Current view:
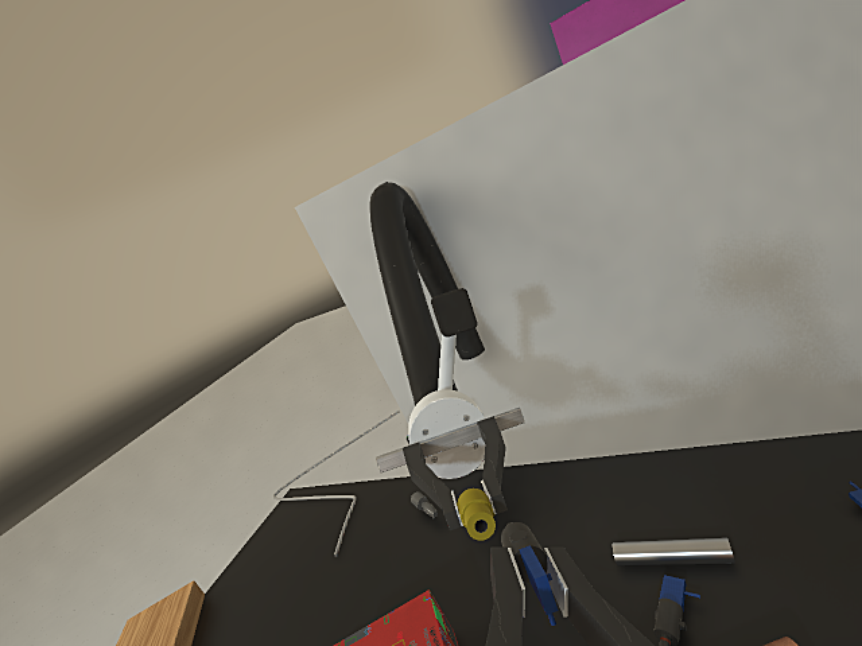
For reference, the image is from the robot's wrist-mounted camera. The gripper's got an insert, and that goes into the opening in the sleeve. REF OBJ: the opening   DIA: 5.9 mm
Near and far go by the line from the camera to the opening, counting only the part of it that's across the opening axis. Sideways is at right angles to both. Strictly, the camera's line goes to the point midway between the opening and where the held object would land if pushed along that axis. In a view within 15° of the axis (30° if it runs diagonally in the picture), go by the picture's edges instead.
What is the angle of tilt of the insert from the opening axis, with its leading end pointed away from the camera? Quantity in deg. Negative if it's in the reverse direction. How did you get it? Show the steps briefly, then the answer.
If it were straight, the insert would be seen about 30° from end-on
It's seen about 27° from end-on
Its back end leans 30 - 27 = 3° towards the camera, so its leading end points away from the camera
Answer: +3
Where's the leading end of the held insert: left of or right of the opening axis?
Right
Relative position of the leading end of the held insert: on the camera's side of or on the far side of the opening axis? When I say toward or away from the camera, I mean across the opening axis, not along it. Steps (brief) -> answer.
Leading end at (511, 528), opening at (481, 526)
Gap along the axis ≈ 27.2 mm
Pushed straight in, it lands at (497, 499)
Its miss has a component of 18.2 px towards the camera
Scale that way ≈ 2.05 px/mm
Offset = 18.2 / 2.05 = 8.9 mm
Answer: Camera's side
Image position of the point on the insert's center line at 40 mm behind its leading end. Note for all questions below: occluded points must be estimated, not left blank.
(540, 584)
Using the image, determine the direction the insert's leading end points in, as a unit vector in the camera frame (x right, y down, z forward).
[-0.05, 0.03, 1.00]
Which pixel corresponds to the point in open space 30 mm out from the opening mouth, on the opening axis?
(494, 563)
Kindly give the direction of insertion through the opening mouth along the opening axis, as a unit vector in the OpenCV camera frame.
[-0.06, -0.03, 1.00]
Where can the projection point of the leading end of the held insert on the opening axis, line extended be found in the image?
(492, 559)
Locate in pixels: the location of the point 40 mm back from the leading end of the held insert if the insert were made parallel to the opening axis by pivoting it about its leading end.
(542, 591)
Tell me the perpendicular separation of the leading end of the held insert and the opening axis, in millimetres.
15.0 mm
